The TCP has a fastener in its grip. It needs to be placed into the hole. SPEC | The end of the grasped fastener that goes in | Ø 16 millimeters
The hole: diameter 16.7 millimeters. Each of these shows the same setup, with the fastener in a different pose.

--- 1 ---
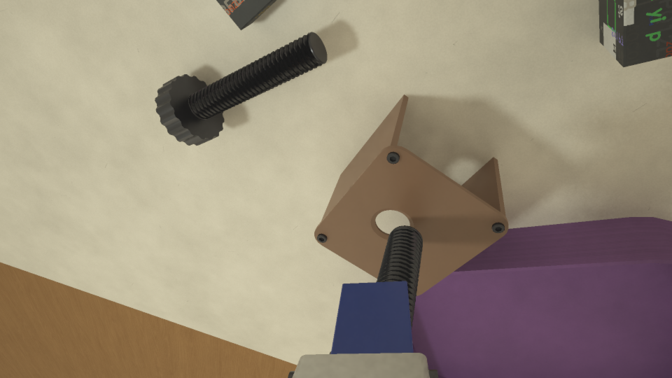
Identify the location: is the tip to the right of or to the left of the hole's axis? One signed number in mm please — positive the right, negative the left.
7
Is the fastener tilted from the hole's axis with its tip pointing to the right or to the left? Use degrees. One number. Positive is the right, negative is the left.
2
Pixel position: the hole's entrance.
(392, 225)
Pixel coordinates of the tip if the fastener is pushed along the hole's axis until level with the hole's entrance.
(407, 227)

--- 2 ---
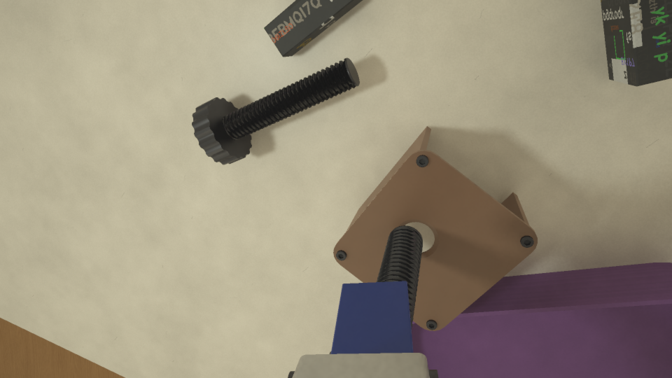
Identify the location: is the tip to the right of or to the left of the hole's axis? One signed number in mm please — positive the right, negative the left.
-5
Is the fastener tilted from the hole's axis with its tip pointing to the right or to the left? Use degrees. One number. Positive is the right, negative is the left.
-1
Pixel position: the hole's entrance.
(416, 239)
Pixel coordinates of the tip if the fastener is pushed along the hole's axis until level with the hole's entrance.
(406, 235)

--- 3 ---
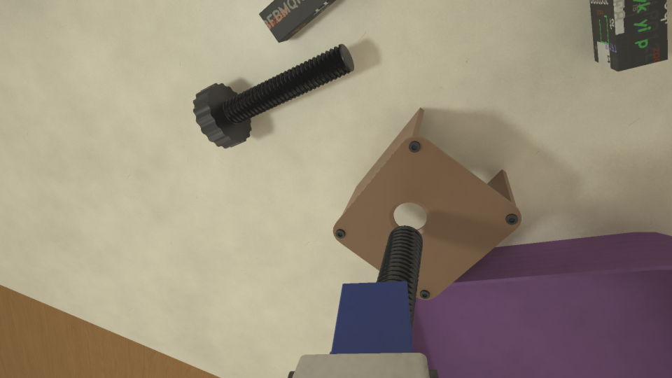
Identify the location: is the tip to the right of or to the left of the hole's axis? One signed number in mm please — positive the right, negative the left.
0
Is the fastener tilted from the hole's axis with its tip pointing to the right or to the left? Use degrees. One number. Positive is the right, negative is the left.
0
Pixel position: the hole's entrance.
(409, 218)
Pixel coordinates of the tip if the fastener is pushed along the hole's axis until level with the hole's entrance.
(409, 218)

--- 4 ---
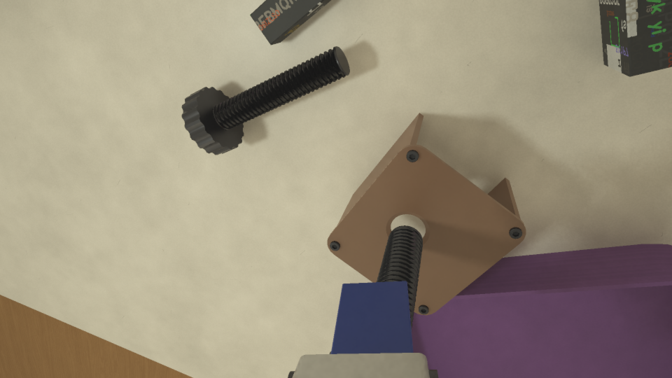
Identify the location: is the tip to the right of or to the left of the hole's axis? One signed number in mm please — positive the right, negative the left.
0
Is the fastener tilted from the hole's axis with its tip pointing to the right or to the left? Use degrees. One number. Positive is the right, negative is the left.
0
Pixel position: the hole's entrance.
(407, 230)
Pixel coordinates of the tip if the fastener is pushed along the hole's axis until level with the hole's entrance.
(407, 230)

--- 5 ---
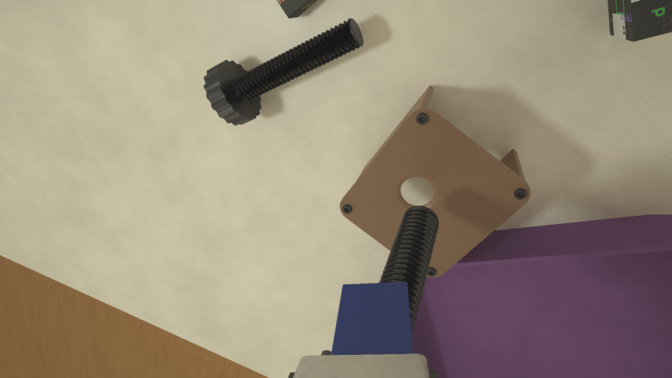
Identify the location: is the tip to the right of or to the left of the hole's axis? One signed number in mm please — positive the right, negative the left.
5
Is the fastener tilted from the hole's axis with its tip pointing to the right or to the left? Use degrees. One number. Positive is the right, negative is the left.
3
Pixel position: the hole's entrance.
(416, 193)
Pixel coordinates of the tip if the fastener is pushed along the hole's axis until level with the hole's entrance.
(426, 193)

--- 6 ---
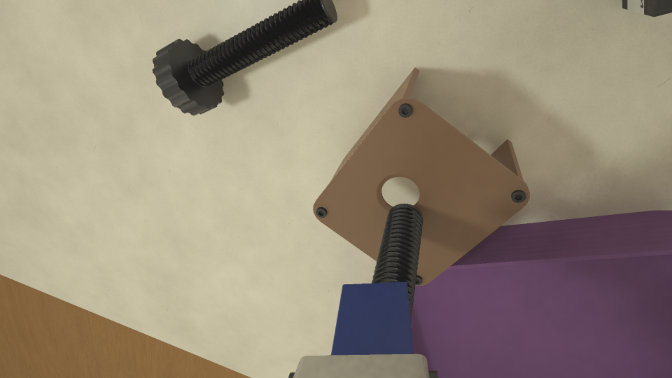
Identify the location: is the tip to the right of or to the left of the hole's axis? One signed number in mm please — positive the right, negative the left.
4
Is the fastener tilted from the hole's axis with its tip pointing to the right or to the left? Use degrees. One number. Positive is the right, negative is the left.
-1
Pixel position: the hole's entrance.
(400, 195)
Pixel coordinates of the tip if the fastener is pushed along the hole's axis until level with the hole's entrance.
(405, 216)

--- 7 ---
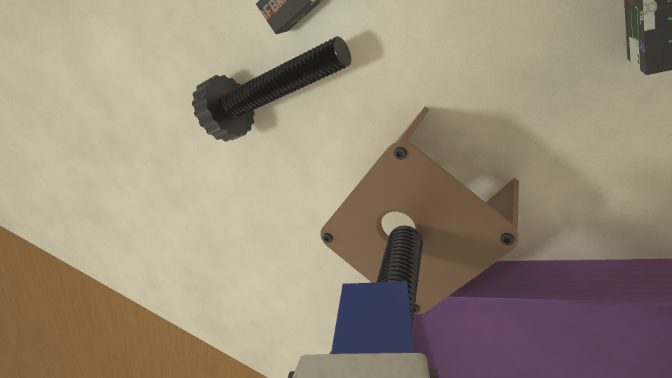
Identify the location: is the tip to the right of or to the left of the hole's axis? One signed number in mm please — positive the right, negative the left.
6
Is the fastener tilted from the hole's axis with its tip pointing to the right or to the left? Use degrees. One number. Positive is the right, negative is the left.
-7
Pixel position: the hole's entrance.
(397, 228)
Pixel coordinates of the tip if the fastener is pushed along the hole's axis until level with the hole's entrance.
(407, 235)

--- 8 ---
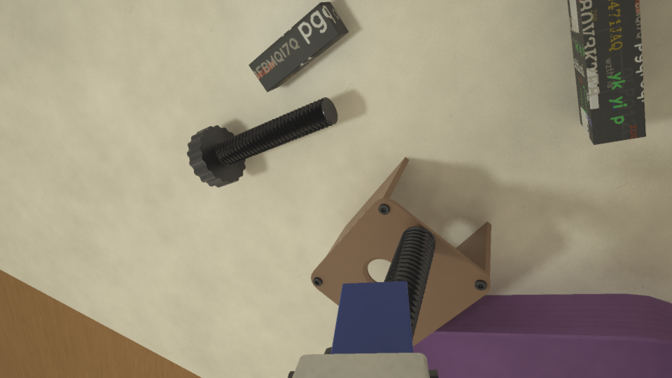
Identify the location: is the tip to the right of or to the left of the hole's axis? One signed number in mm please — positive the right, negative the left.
11
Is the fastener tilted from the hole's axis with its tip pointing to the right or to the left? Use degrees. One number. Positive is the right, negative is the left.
0
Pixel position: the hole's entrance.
(382, 274)
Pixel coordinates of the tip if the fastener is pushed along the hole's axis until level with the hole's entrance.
(420, 234)
